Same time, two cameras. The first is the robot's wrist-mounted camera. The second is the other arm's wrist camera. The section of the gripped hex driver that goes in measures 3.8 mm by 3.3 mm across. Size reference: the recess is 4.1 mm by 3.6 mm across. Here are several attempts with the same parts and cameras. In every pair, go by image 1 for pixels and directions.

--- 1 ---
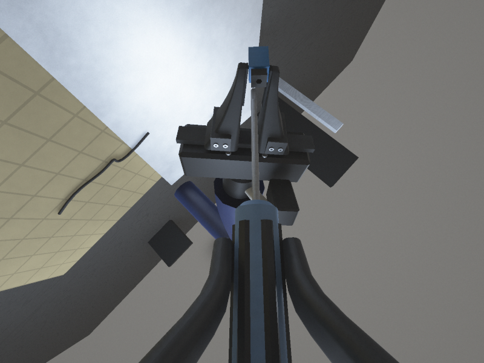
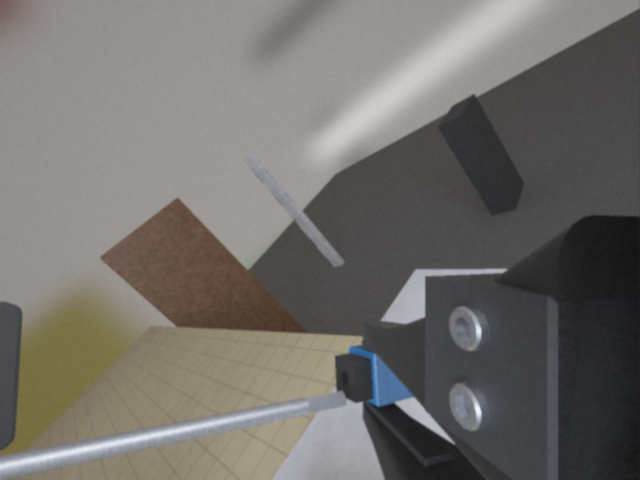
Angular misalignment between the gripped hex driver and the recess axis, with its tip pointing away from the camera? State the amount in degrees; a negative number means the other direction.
5
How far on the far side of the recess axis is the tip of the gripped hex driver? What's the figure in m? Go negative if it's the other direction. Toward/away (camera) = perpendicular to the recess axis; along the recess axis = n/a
0.0037
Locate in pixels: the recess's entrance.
(258, 81)

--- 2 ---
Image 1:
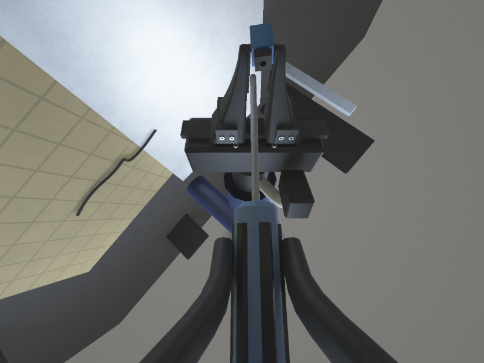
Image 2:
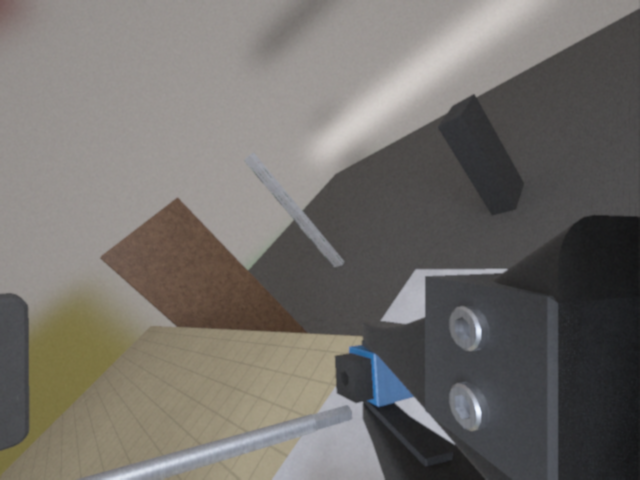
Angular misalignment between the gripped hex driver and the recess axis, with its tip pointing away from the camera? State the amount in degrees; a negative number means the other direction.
1
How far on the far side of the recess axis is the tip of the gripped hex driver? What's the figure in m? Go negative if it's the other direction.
0.0051
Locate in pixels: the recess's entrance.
(263, 63)

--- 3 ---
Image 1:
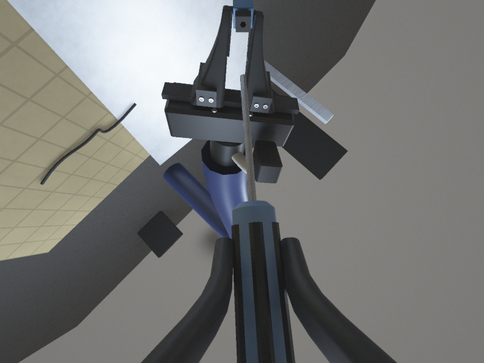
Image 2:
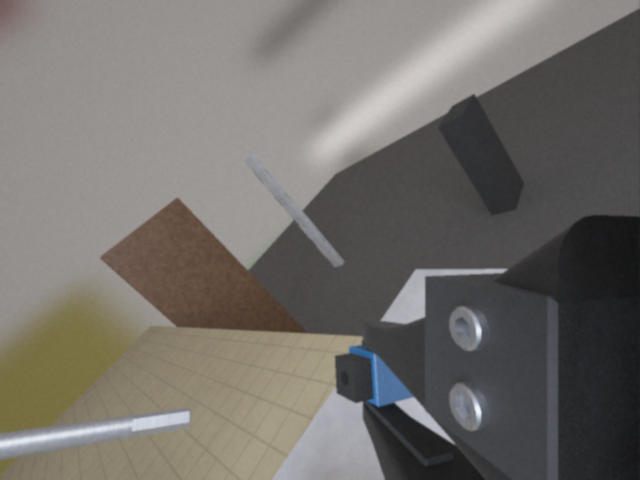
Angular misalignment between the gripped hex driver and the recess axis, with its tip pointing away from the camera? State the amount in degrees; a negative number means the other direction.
0
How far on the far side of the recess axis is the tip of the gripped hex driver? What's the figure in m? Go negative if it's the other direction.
0.0040
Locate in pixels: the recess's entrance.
(243, 24)

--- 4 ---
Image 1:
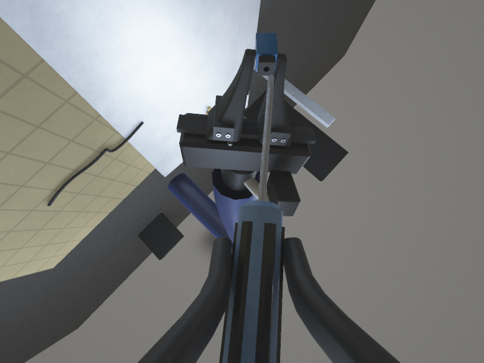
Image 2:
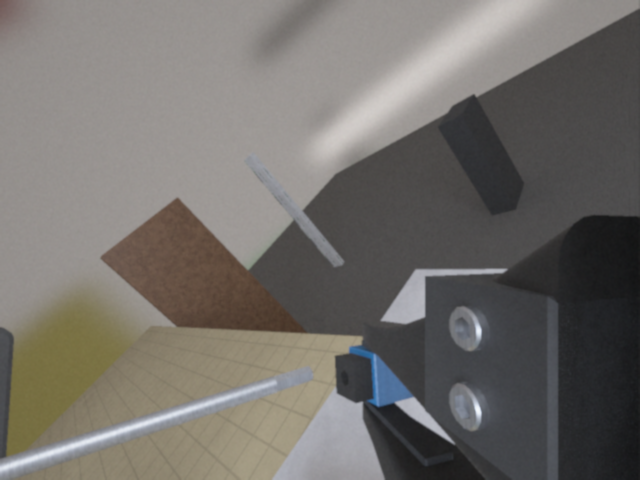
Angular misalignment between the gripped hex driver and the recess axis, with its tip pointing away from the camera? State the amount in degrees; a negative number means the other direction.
1
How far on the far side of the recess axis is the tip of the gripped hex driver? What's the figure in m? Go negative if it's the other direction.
-0.0021
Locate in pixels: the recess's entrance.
(266, 69)

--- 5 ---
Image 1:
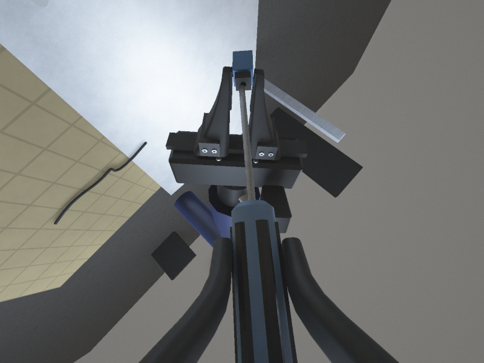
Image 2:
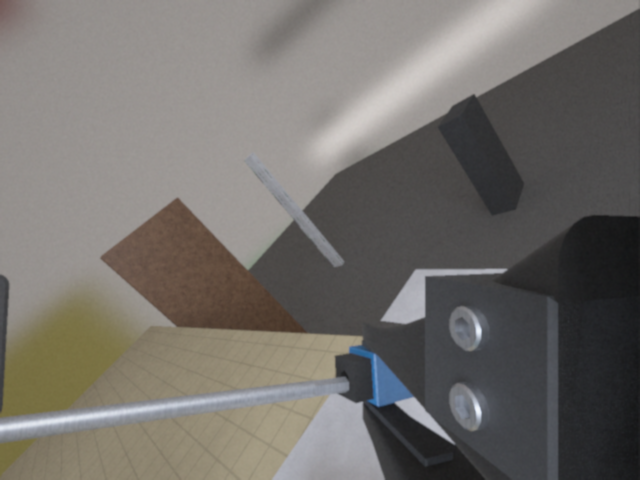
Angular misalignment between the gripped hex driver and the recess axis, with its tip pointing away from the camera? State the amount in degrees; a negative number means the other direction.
0
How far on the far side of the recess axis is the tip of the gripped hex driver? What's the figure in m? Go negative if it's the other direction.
0.0014
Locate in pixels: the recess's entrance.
(243, 84)

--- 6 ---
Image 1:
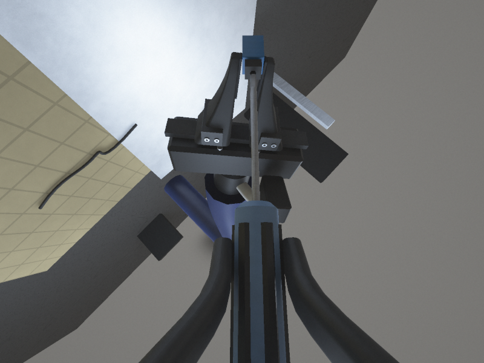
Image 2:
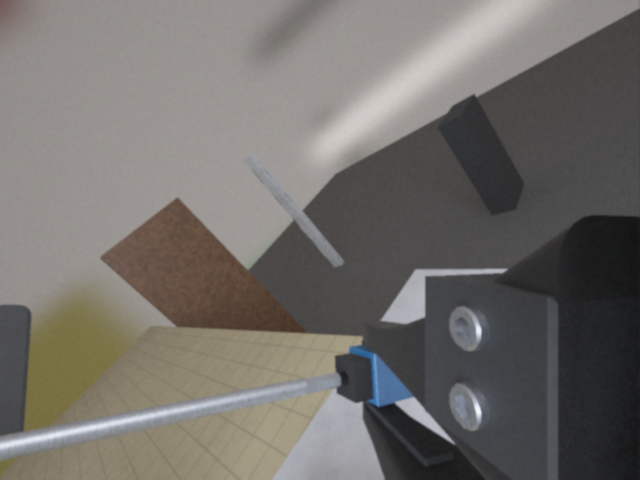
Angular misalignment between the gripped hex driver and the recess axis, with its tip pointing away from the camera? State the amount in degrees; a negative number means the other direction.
0
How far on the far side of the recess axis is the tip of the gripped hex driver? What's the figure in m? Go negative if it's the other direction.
0.0000
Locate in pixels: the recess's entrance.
(252, 73)
